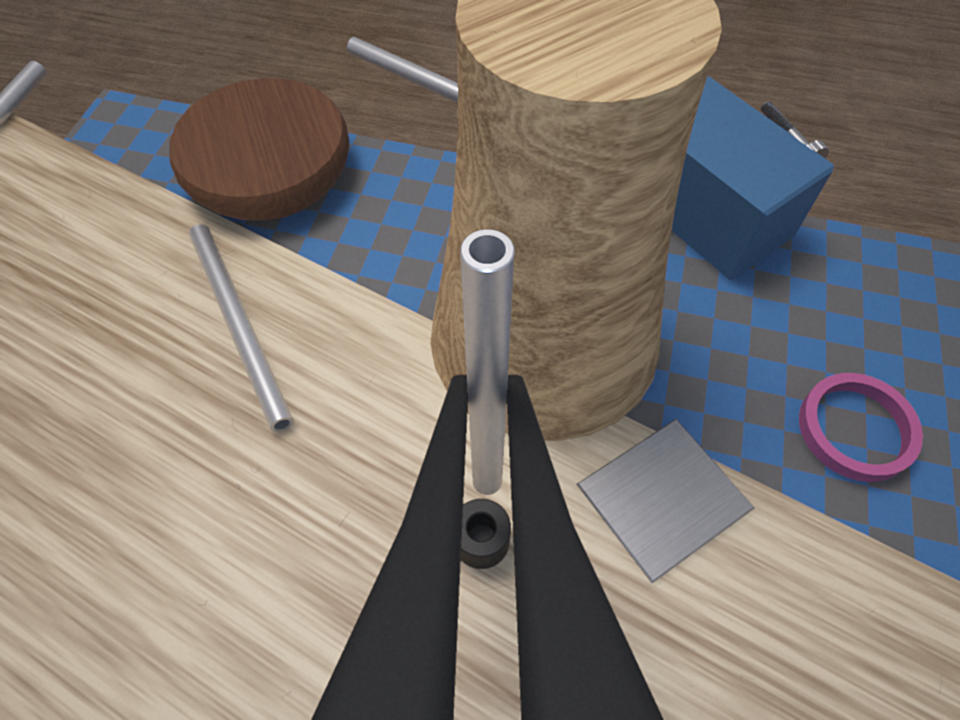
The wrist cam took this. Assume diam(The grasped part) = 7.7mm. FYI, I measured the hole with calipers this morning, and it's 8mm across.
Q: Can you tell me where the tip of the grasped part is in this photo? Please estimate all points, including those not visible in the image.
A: (487, 480)
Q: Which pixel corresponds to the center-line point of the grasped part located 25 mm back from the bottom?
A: (487, 441)
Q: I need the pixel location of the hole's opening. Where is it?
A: (481, 526)
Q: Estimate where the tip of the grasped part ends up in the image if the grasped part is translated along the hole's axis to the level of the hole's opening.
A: (487, 508)
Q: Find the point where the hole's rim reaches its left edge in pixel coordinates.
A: (467, 527)
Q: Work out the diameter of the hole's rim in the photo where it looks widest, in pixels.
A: 28 px
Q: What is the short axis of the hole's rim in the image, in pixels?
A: 28 px
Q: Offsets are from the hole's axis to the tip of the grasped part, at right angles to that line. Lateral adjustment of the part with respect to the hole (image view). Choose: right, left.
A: Left
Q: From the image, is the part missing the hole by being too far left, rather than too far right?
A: No
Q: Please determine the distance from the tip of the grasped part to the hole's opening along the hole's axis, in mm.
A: 22.3 mm
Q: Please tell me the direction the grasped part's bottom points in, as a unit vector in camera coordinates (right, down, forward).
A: [0.00, 0.50, 0.87]
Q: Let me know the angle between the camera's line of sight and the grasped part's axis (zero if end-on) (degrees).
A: 21 degrees
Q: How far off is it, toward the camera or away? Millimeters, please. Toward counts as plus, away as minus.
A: -5.3 mm
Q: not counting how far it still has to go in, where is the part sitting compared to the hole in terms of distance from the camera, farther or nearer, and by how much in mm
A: farther, 5.3 mm
